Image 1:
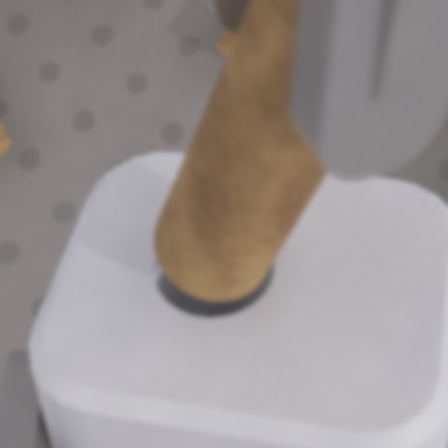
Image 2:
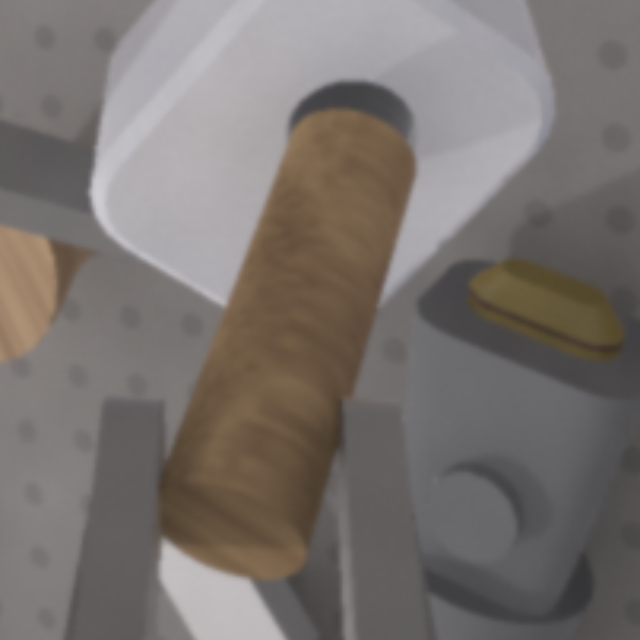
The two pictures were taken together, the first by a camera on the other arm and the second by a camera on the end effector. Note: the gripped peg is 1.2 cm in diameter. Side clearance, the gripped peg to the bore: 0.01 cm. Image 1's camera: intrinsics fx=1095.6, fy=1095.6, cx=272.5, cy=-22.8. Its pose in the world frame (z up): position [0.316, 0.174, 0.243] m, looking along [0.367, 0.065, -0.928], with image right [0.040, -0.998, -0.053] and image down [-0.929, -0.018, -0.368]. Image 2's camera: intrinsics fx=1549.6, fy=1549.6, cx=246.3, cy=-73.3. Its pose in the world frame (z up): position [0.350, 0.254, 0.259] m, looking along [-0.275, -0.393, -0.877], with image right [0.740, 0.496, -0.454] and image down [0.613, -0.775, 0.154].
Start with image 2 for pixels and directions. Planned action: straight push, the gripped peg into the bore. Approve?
Not yet. Tilt the gripped peg's rear end 18.1° to the right and 10.3° nearer to the camera, pivoting on its leading end. Then slide it straight in.
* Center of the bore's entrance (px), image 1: (214, 266)
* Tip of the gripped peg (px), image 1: (212, 244)
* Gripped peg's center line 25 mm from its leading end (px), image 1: (287, 99)
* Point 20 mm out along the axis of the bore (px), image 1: (201, 123)
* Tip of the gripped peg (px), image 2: (352, 156)
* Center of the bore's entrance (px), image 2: (351, 135)
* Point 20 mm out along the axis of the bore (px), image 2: (365, 273)
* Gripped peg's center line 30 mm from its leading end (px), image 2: (260, 432)
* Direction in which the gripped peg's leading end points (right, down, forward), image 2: [0.29, -0.60, 0.74]
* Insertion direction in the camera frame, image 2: [0.00, -0.45, 0.89]
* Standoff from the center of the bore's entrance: 0.35 cm
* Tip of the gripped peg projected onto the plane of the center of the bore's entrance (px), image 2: (350, 135)
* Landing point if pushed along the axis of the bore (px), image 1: (214, 266)
